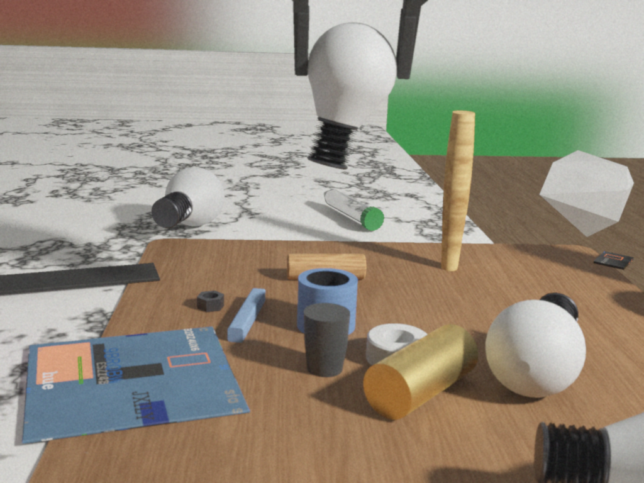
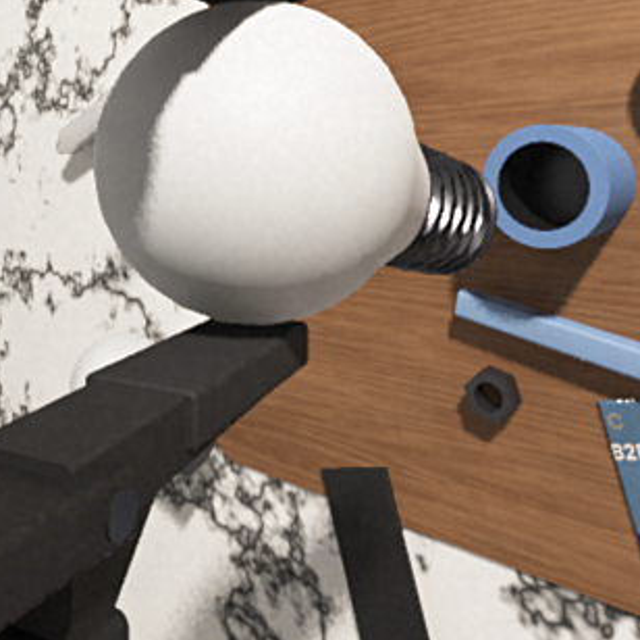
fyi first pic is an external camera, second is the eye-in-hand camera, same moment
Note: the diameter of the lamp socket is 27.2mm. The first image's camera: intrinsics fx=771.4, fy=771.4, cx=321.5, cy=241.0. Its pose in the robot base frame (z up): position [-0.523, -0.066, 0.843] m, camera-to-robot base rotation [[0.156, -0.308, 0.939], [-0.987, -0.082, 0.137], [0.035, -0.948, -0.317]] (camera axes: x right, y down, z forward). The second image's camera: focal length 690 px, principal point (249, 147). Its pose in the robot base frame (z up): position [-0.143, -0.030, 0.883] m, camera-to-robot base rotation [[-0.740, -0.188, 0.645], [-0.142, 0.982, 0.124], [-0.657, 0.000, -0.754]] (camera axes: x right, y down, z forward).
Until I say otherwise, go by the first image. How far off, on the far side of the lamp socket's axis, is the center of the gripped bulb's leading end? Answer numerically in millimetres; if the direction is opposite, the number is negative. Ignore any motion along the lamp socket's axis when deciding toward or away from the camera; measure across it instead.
-4.0

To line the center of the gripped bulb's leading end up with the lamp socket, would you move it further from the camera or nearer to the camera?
further

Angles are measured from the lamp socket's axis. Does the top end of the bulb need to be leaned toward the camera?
Yes

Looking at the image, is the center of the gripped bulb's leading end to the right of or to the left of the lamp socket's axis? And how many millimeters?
3.3 mm left

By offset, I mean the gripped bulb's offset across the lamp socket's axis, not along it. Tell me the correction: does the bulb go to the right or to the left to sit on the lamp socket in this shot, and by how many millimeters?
To the right, 3.3 millimeters

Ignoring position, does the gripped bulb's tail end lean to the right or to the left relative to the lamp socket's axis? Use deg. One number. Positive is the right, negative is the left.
13

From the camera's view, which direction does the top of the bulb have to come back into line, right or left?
Left
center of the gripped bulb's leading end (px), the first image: (326, 164)
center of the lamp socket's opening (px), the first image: (327, 278)
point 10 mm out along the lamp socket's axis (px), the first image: (328, 263)
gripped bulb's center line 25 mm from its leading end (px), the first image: (337, 123)
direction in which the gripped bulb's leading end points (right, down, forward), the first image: [-0.25, 0.95, 0.18]
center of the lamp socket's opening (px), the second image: (541, 186)
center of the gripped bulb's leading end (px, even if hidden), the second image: (445, 217)
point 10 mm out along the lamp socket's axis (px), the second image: (530, 187)
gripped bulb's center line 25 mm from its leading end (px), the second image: (374, 196)
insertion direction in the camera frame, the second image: [0.66, 0.00, 0.75]
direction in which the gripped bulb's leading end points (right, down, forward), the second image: [0.73, 0.22, 0.65]
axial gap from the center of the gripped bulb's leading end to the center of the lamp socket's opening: 73.7 mm
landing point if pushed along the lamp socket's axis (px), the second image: (555, 198)
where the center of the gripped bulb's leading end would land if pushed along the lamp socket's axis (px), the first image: (322, 280)

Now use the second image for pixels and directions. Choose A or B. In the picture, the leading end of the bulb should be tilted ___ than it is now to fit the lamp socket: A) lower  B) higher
B

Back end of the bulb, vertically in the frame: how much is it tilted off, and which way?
14°, up
